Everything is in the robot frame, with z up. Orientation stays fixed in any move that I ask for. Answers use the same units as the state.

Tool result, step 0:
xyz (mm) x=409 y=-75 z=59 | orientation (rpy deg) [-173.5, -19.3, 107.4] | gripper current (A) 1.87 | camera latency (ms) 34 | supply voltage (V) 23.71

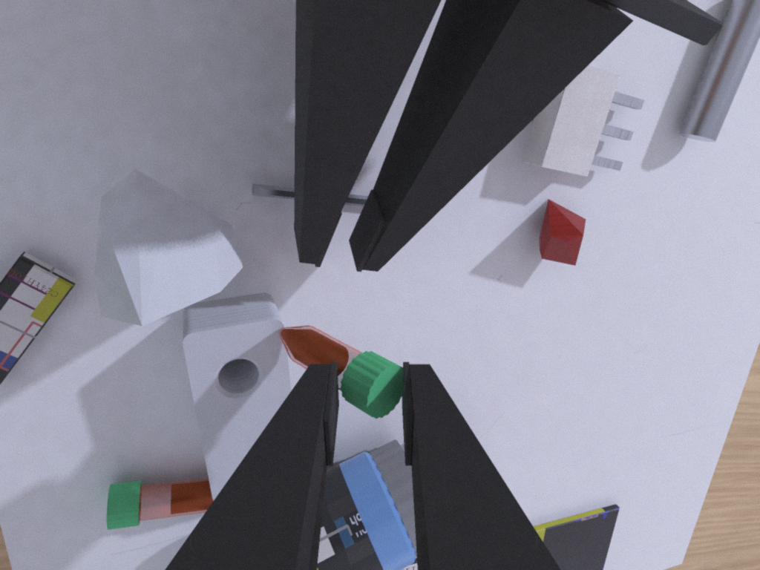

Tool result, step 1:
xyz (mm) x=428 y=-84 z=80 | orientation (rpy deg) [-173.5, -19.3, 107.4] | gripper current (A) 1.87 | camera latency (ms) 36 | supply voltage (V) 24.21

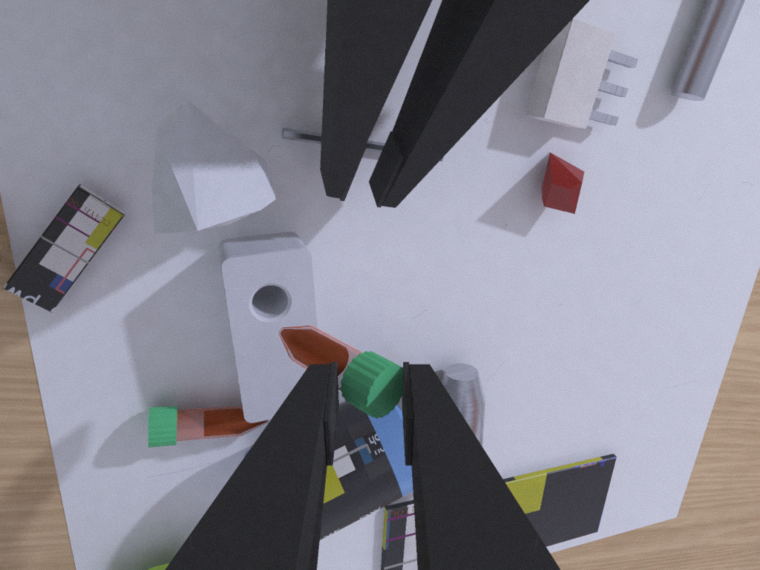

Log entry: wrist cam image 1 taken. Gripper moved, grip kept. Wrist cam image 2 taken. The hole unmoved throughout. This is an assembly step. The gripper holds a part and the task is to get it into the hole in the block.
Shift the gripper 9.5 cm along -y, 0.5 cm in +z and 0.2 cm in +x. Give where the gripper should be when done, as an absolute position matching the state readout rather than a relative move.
x=430 y=-179 z=85
